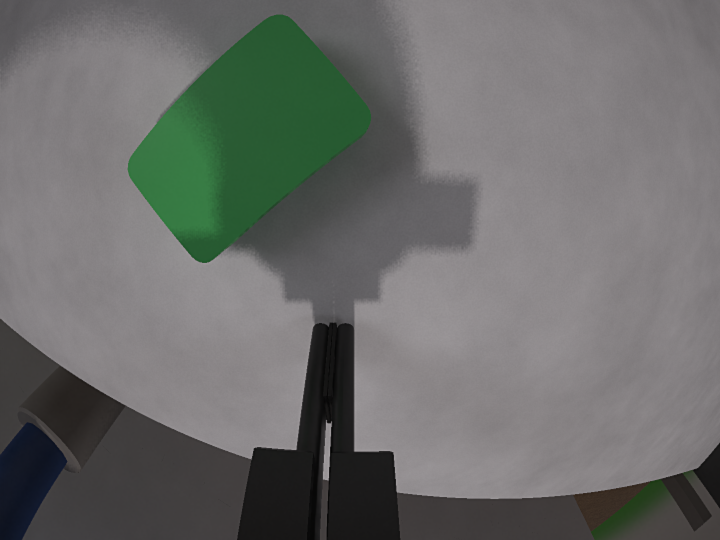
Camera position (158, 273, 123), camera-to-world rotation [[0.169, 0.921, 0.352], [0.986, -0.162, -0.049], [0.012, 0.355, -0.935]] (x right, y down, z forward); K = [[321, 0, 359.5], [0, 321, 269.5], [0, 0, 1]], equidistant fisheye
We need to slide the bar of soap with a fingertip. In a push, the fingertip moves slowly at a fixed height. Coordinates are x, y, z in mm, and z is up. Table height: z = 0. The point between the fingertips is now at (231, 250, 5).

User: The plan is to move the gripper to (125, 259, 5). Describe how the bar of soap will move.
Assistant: It slides, and turns counterclockwise by about 40° (seen from above).

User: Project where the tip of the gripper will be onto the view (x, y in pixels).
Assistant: (303, 75)

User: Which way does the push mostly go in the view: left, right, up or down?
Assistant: up
